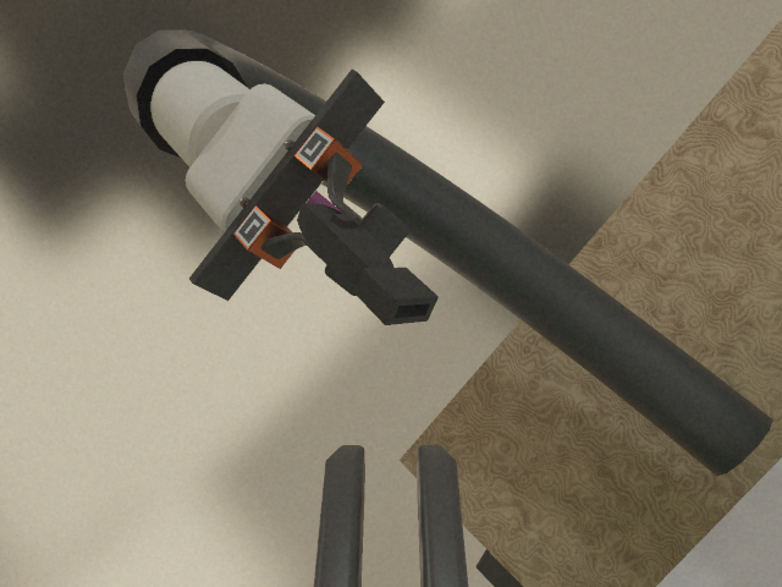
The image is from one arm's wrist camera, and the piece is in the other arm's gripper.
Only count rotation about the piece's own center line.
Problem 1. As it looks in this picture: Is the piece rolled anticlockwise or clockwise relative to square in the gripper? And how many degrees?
Anticlockwise, 27 degrees

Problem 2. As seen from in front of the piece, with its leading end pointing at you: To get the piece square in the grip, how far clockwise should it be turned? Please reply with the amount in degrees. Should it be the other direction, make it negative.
+27

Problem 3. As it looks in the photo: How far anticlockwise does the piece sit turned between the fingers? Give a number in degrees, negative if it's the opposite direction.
+27

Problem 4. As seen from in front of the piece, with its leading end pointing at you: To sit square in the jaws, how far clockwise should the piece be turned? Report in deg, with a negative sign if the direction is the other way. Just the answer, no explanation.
+27
